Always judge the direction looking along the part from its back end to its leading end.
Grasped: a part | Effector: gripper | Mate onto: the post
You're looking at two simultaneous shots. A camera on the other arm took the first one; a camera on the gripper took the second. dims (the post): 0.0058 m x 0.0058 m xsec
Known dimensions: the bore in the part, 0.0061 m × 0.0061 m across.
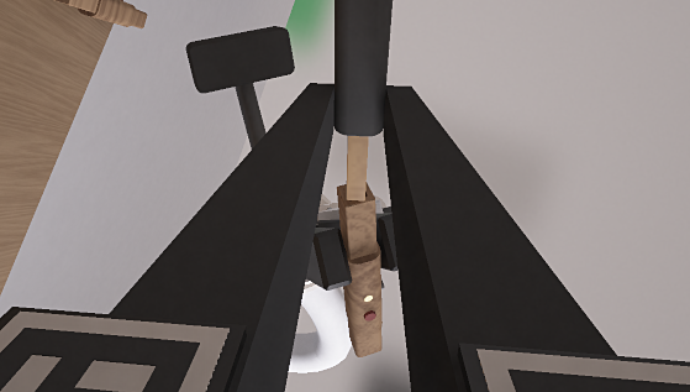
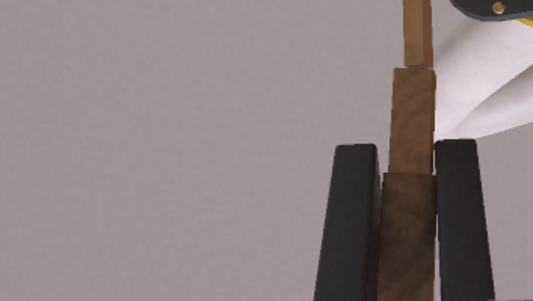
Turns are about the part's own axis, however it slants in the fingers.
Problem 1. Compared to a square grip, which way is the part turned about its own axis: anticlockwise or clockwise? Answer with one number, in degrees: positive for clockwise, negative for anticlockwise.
-3
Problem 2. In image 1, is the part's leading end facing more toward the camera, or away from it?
Toward
